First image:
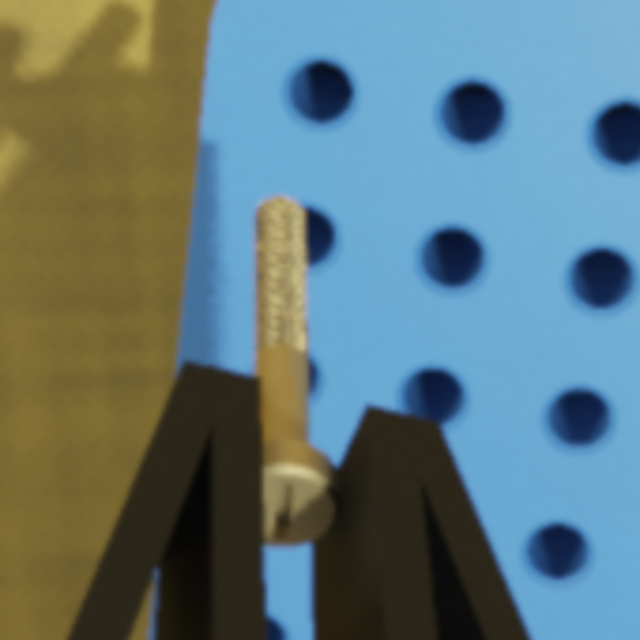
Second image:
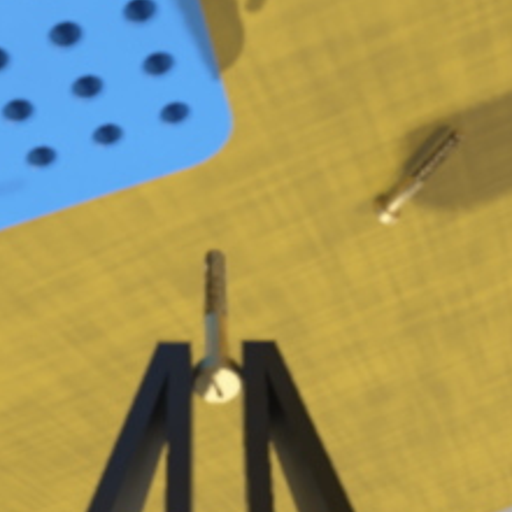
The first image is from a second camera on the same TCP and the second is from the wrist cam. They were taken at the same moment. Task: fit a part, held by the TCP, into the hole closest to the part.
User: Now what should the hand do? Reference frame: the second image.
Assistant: Swing the part's rear end 9.1 degrees right and 19.1 degrees to the far side, pivoting on its leading end. Move the part 0.7 mm to the far side. Then push it straight in.
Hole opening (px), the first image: [320, 93]
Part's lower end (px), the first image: [279, 215]
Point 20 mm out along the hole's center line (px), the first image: [289, 168]
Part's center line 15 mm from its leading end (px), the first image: [281, 381]
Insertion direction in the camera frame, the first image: [0.07, -0.31, 0.95]
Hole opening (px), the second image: [175, 115]
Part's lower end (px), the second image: [215, 257]
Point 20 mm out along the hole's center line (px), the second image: [205, 214]
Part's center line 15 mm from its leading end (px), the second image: [216, 329]
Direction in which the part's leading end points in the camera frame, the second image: [-0.04, -0.62, 0.79]
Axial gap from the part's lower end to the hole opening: 27.9 mm
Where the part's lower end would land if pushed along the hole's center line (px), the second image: [172, 112]
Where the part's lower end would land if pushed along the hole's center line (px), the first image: [324, 103]

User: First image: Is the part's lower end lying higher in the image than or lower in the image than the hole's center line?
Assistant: Lower

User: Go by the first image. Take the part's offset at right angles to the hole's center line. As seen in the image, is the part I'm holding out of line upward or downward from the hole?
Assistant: downward
